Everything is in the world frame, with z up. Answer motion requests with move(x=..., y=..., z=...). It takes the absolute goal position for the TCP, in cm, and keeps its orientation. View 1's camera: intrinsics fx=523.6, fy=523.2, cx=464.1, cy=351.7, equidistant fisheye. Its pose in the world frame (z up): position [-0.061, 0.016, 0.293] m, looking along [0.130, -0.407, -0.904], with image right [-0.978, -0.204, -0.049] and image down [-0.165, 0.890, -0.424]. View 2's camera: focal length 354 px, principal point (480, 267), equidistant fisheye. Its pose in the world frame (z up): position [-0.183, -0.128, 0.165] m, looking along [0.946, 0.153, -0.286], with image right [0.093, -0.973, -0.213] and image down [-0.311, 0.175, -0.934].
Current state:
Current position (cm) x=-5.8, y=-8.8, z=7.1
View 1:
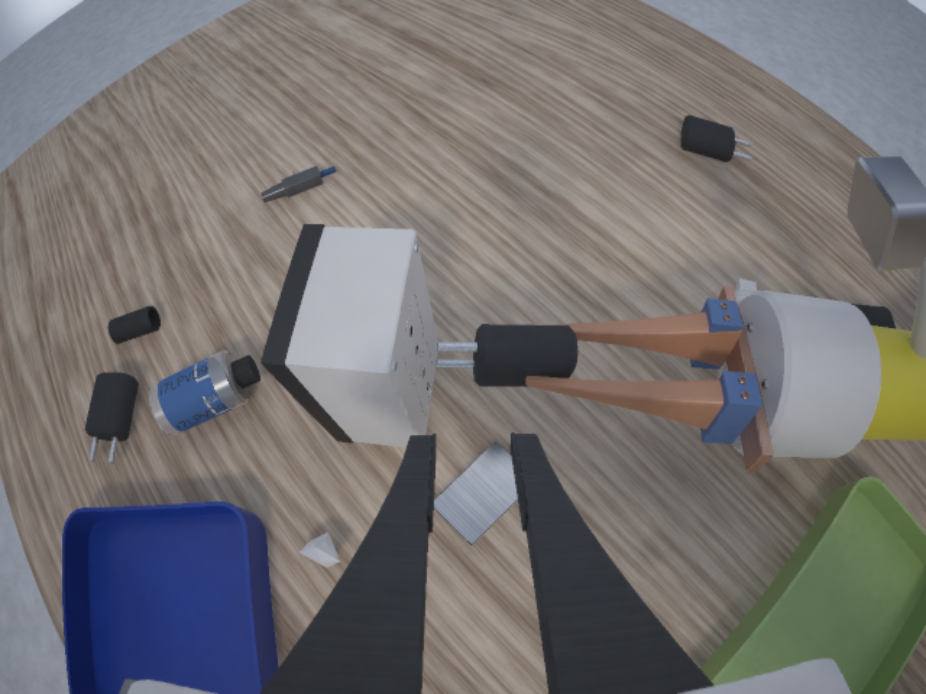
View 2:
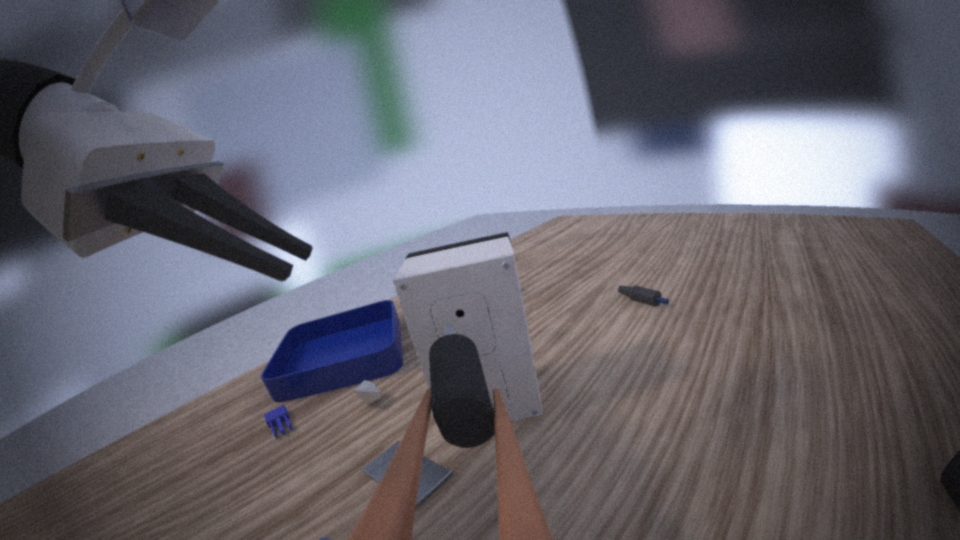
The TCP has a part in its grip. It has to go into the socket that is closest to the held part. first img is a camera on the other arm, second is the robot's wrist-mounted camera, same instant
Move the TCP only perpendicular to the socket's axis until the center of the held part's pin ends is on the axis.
move(x=-5.7, y=-9.4, z=7.2)
